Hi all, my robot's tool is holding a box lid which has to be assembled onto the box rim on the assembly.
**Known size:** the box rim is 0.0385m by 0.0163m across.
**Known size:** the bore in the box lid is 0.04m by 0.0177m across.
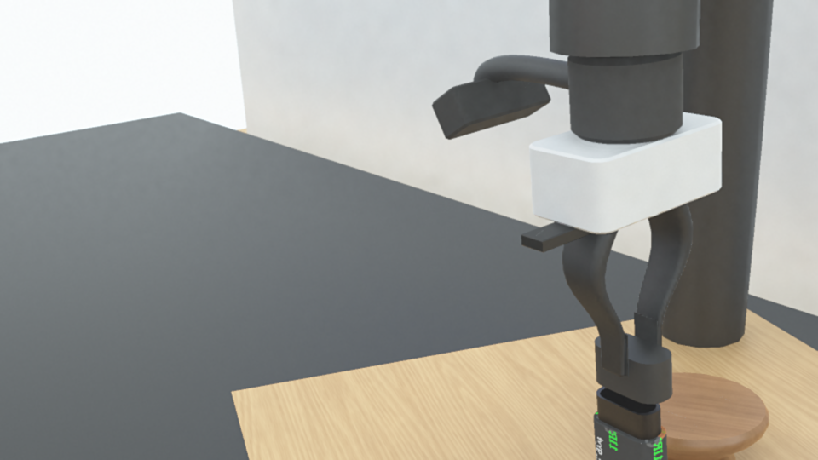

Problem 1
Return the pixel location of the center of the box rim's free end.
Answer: [627, 399]
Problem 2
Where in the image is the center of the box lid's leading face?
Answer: [633, 386]
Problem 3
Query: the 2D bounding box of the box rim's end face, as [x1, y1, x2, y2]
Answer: [596, 384, 660, 415]
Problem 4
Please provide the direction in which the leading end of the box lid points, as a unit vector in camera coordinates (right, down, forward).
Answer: [0.10, 0.94, 0.33]
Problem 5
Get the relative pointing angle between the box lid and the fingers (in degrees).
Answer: 0
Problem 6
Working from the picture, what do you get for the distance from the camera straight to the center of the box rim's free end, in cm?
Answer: 55.8 cm
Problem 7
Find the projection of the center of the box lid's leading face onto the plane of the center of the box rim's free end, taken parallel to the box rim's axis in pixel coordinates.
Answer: [634, 400]
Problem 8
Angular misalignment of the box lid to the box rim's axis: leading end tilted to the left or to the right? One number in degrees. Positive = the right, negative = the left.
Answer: -1
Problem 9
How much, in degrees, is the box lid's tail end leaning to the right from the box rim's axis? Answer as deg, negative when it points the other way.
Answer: +1
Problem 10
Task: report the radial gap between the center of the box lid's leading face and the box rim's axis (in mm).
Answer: 3.5
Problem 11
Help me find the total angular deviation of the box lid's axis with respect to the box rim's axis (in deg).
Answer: 2
